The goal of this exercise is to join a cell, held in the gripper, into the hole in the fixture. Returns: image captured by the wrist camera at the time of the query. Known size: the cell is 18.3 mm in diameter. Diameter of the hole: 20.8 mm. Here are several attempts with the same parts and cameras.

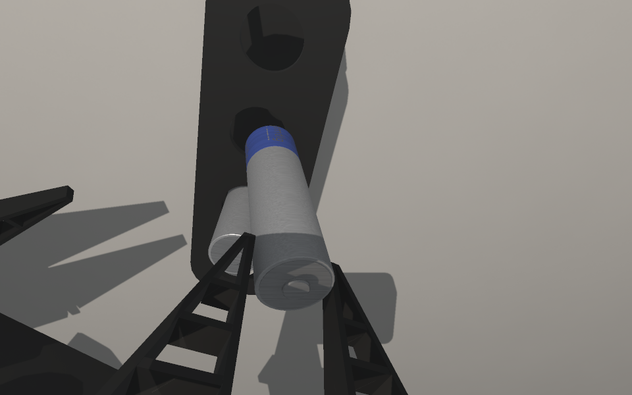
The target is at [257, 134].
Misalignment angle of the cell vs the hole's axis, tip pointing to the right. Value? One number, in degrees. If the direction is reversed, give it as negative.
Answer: -10.2

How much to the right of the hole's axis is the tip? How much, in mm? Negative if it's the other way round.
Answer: +6
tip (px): [270, 147]
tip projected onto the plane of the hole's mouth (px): [271, 143]
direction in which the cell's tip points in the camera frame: [-0.19, -0.59, 0.79]

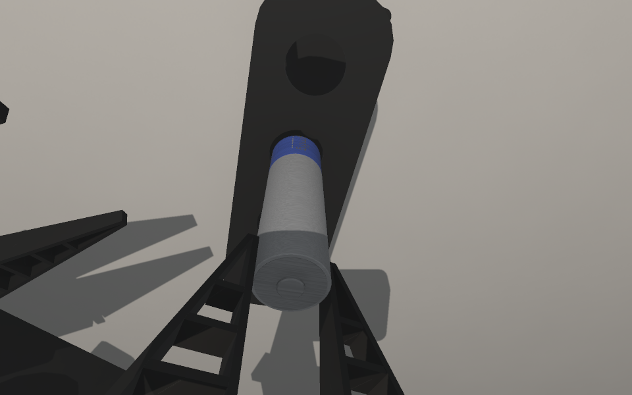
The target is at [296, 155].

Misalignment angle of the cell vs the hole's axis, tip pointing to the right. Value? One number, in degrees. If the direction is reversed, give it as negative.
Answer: 0.0

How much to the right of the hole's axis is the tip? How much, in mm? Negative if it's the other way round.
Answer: 0
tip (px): [296, 157]
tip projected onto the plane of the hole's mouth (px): [296, 155]
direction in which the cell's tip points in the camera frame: [-0.03, -0.53, 0.85]

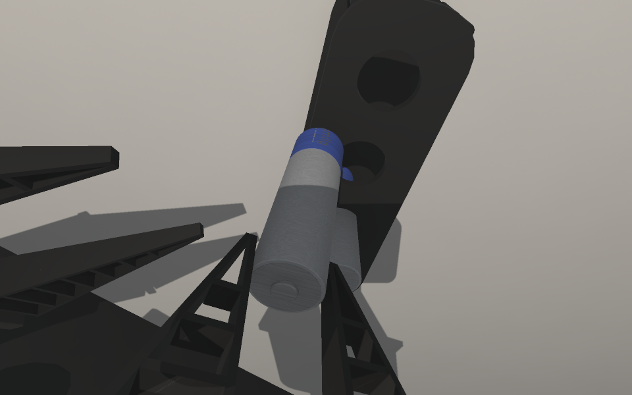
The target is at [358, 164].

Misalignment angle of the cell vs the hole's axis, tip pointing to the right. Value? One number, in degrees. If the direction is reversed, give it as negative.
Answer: +5.2

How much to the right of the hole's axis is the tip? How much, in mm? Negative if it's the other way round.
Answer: -15
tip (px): [319, 149]
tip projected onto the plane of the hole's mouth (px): [319, 148]
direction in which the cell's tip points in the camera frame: [0.12, -0.59, 0.80]

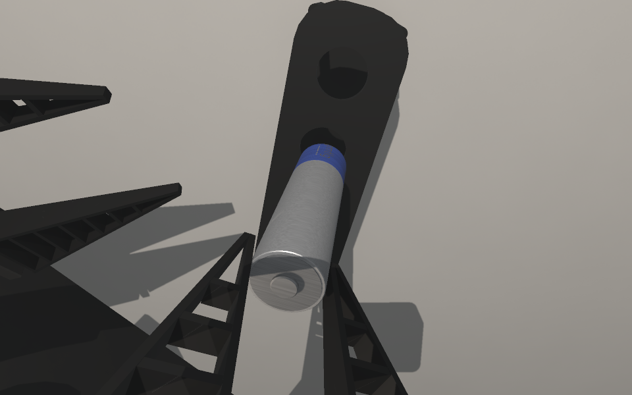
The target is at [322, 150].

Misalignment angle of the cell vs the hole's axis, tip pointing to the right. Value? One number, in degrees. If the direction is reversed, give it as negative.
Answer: +3.2

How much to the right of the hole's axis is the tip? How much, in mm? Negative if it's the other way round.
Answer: +1
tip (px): [322, 166]
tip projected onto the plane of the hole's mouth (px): [326, 142]
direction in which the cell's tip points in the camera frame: [0.14, -0.48, 0.86]

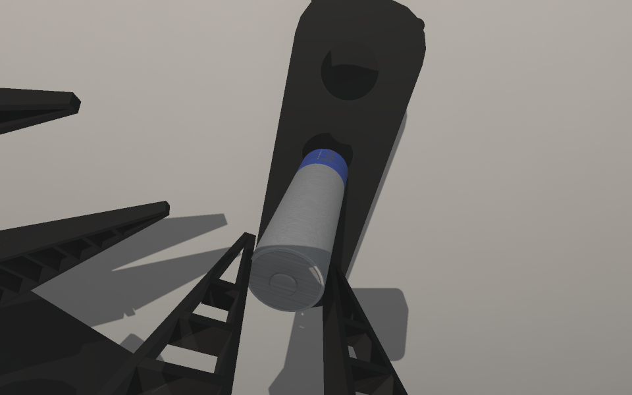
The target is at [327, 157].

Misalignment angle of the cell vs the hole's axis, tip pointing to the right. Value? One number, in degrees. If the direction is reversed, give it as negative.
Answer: +6.8

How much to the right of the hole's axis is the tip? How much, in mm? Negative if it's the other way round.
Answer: -1
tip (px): [324, 171]
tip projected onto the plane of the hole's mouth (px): [324, 162]
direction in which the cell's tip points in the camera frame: [0.16, -0.45, 0.88]
